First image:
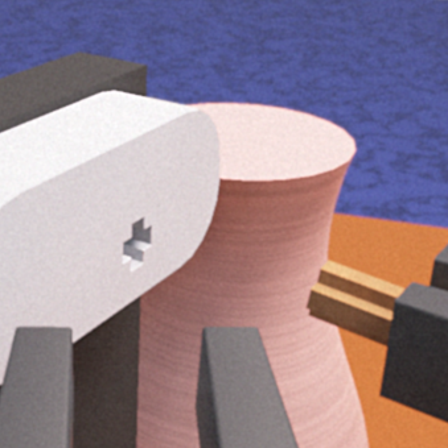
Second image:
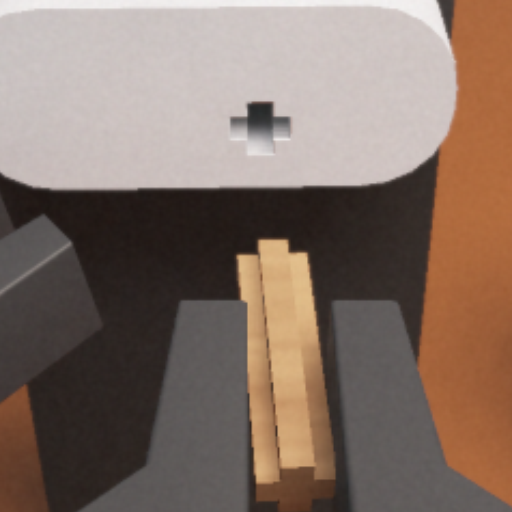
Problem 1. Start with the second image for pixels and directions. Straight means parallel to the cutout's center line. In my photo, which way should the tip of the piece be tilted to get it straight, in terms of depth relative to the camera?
Away from the camera
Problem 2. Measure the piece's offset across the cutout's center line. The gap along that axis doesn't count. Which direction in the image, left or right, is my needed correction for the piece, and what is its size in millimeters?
Left, 1 mm
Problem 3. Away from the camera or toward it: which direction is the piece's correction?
Away from the camera.
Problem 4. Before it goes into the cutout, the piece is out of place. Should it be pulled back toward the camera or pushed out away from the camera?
Pushed out
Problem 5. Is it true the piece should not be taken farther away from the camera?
No
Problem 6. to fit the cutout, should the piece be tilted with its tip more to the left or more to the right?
right
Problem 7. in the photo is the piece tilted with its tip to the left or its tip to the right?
left
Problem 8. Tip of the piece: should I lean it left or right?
Right.
